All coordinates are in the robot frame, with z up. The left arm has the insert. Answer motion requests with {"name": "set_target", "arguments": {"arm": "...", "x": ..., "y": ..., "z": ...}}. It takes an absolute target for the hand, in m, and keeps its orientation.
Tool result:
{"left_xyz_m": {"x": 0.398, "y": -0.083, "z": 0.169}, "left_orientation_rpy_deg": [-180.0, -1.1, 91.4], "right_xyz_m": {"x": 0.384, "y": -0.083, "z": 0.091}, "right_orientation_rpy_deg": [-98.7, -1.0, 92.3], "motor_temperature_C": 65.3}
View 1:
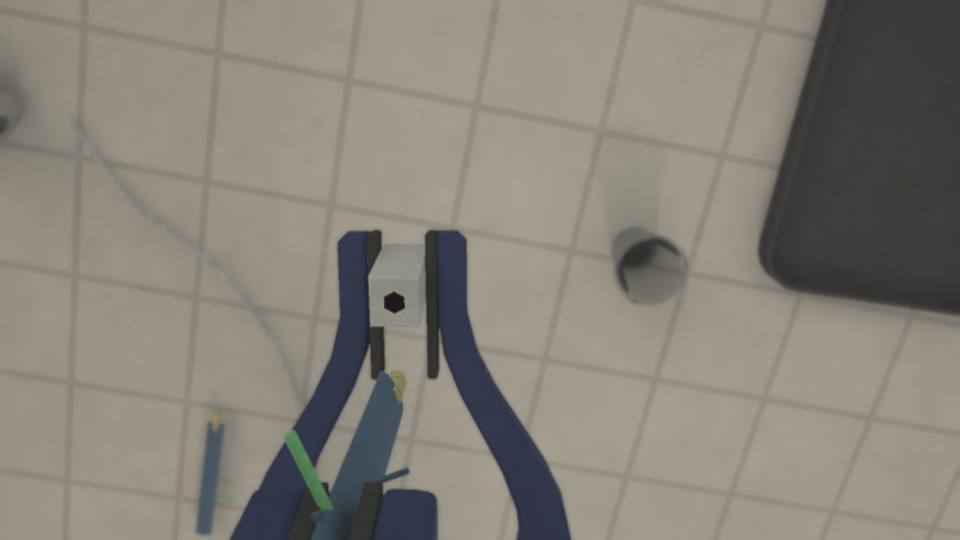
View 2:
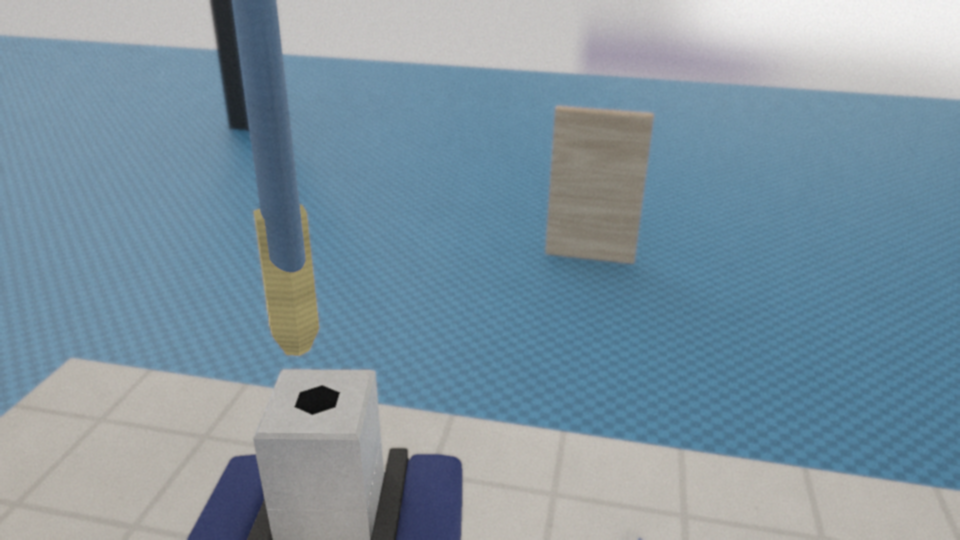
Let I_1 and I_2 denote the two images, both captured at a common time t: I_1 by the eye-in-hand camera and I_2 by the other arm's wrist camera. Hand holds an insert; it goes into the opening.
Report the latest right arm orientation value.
[-98.7, -1.0, 92.3]
